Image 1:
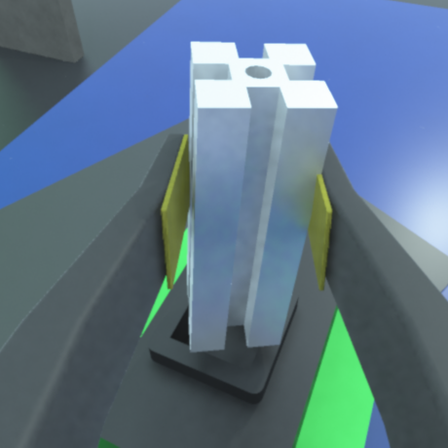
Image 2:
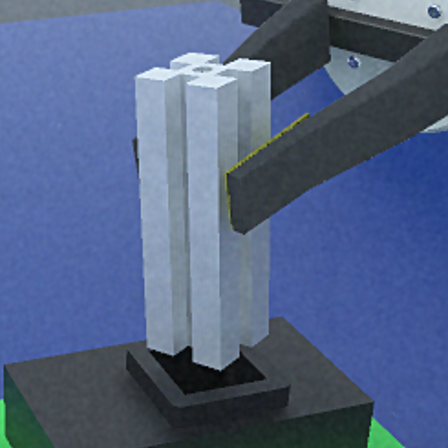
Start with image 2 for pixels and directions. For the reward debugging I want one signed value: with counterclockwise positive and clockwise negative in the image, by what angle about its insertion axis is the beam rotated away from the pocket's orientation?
31°

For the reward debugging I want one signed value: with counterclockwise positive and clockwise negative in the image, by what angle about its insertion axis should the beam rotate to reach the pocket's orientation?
-31°

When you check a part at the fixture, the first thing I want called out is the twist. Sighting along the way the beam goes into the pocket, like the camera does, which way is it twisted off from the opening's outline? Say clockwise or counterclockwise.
counterclockwise

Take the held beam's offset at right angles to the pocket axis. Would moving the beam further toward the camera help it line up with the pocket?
Yes

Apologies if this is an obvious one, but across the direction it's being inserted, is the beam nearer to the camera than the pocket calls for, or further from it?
further

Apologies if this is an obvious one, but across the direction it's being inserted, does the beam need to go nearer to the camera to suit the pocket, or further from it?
nearer

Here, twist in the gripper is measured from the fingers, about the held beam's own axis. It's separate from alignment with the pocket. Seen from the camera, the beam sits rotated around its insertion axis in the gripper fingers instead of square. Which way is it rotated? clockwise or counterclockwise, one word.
counterclockwise

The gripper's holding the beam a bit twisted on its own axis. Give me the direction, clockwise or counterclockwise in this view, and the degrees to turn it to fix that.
Clockwise, 8°

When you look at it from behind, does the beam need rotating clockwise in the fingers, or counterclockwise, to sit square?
clockwise

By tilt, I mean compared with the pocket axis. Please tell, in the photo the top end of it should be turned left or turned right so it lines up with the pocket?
right
